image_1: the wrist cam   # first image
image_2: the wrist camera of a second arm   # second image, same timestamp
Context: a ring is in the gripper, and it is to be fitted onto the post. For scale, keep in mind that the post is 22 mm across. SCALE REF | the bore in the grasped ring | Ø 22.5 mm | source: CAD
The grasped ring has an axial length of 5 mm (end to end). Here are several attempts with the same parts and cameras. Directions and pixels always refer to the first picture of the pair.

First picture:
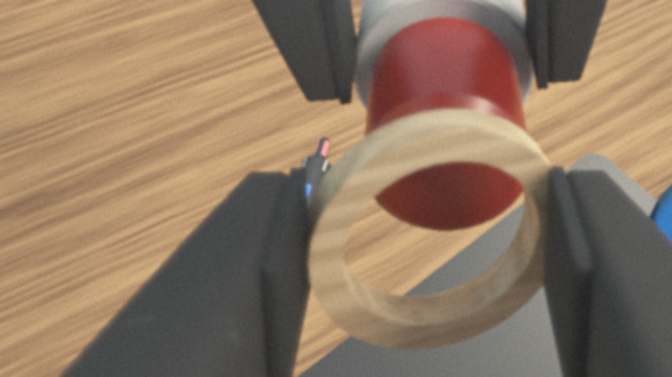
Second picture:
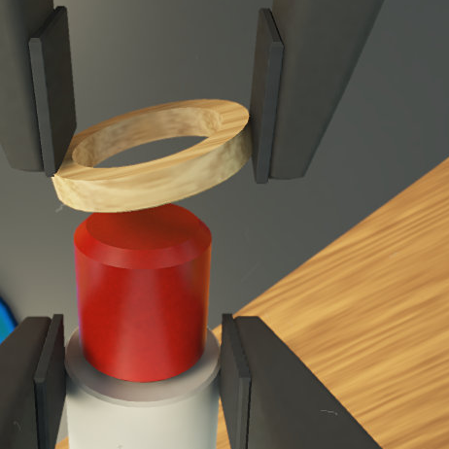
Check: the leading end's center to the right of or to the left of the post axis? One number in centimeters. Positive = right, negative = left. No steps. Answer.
-0.18

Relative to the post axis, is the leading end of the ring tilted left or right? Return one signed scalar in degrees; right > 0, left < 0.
-14.2

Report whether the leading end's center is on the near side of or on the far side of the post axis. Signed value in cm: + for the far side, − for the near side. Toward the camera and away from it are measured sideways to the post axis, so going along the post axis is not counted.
-0.18

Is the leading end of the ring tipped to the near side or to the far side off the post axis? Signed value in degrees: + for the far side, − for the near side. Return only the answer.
1.4

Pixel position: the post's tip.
[446, 174]

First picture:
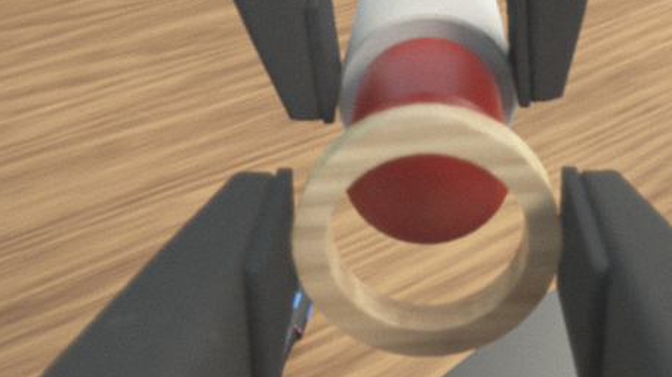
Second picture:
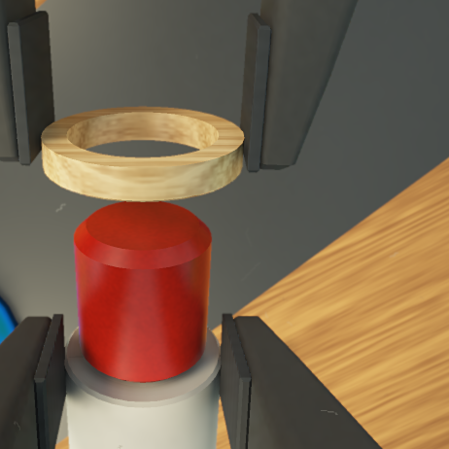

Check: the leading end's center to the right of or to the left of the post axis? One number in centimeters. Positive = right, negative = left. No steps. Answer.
0.00

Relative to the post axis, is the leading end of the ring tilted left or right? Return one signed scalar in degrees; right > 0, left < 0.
0.0

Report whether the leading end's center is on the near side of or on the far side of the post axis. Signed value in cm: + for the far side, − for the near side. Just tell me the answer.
0.00

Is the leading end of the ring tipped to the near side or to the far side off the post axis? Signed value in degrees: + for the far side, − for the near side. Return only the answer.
0.0

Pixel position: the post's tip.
[427, 178]

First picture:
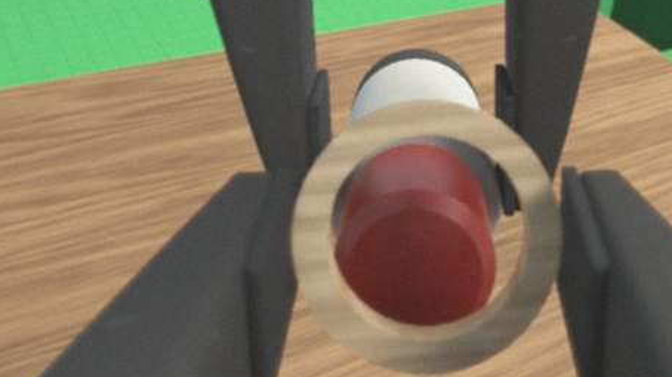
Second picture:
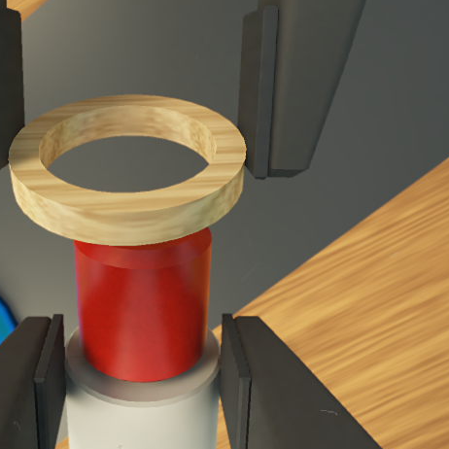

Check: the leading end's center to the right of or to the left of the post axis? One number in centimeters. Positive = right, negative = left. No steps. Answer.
0.16

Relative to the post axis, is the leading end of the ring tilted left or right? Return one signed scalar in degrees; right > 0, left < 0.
-0.6

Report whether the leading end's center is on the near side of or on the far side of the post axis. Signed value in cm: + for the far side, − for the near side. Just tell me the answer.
-1.16

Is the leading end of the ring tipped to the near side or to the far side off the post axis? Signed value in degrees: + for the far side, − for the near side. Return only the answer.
10.7

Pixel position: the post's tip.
[414, 274]

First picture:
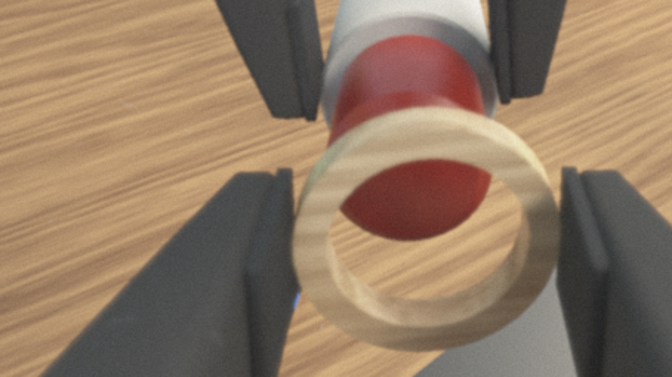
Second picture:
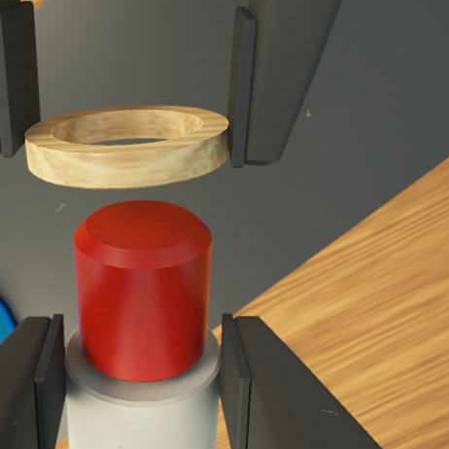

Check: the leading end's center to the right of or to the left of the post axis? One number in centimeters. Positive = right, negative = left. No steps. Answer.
0.20

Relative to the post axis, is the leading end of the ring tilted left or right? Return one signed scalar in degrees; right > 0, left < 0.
-3.4

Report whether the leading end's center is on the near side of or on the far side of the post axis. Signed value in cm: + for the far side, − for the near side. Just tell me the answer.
-0.06

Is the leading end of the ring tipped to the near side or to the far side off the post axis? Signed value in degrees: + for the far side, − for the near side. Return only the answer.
-3.3

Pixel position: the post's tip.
[408, 176]

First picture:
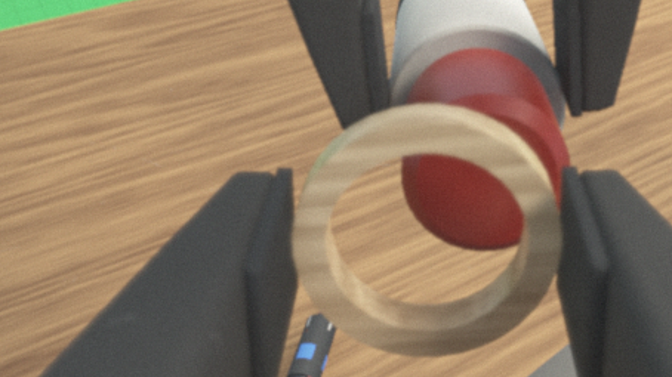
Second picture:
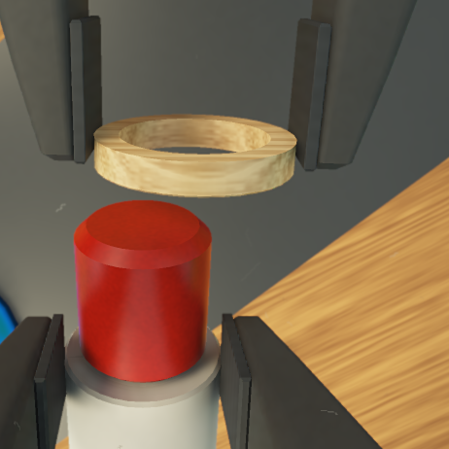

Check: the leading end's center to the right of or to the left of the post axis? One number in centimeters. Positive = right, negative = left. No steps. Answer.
-0.76

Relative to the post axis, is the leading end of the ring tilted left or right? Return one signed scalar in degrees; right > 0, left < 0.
0.5

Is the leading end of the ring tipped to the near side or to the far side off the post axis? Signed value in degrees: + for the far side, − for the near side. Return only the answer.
-4.0

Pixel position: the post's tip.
[487, 180]
